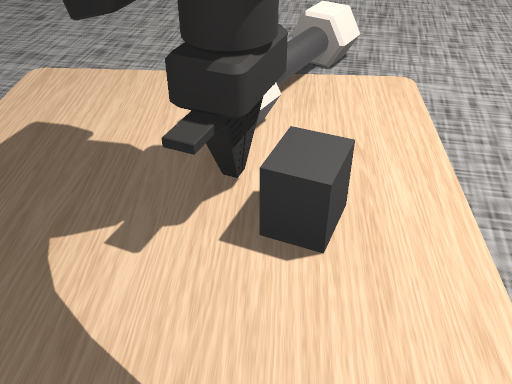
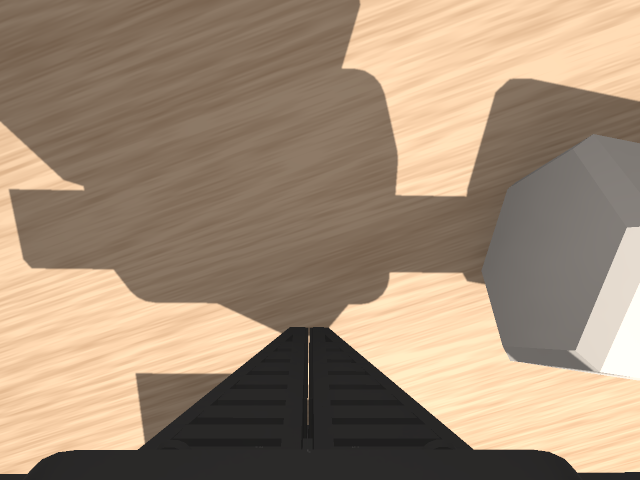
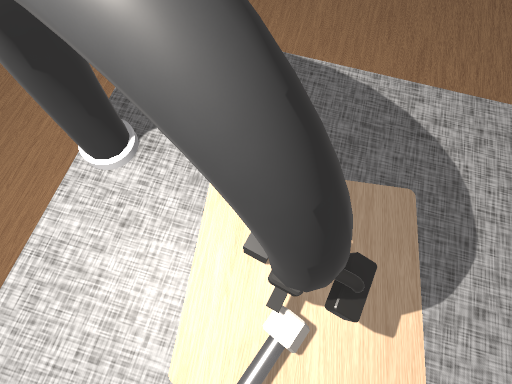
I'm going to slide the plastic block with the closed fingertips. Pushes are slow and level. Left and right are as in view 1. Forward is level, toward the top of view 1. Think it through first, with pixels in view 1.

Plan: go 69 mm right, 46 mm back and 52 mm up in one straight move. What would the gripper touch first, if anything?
Path of the gripper's tip: (233, 171) to (374, 138)
Height above the table: 7 mm to 59 mm
After 33 mm, a finger hits the plastic block at (283, 136).
Answer: The plastic block
